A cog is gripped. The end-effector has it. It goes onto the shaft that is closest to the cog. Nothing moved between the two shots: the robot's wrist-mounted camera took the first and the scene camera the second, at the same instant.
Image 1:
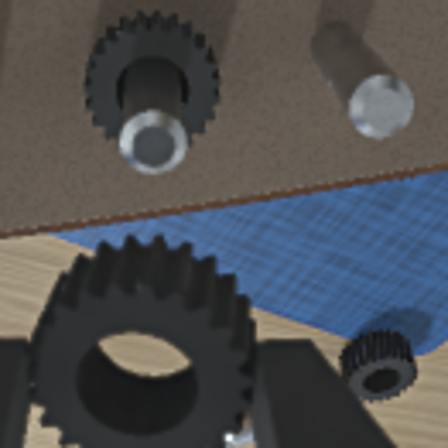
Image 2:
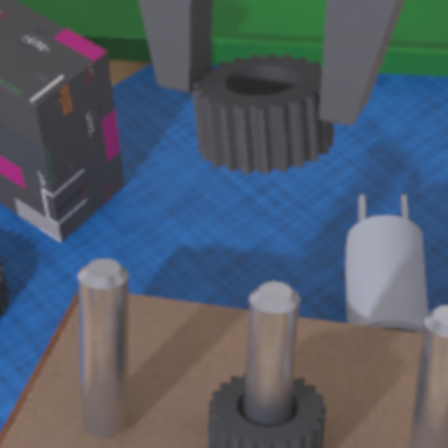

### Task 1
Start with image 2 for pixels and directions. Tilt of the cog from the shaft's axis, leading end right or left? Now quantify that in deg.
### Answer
7° right

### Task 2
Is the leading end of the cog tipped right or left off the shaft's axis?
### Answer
Right

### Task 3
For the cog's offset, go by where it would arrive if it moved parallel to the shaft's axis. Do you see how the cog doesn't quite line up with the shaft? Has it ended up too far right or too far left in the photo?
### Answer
It's ended up too far left.

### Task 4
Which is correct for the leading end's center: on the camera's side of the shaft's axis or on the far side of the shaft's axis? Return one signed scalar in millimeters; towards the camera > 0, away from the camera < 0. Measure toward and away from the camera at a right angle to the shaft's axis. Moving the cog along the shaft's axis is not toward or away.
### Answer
9.1

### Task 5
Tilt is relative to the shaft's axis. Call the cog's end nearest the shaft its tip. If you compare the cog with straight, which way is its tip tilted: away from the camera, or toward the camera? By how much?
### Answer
Toward the camera, 2 degrees

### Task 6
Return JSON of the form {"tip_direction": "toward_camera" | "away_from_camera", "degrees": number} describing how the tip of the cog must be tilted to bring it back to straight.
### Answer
{"tip_direction": "away_from_camera", "degrees": 2}
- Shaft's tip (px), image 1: [153, 146]
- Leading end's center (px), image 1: [150, 328]
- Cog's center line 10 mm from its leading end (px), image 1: [140, 371]
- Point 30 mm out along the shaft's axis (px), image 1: [155, 223]
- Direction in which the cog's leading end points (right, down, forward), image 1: [0.10, -0.24, 0.96]
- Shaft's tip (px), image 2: [275, 291]
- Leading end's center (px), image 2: [266, 142]
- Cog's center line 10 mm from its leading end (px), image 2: [263, 96]
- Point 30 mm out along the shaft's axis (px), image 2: [282, 170]
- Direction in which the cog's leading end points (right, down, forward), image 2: [0.04, 0.91, 0.42]
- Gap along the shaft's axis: 41.0 mm
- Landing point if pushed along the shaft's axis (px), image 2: [256, 315]
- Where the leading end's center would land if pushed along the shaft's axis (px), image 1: [149, 202]

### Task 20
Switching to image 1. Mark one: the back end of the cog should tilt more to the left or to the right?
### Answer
right

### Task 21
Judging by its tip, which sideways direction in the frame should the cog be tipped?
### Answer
Left
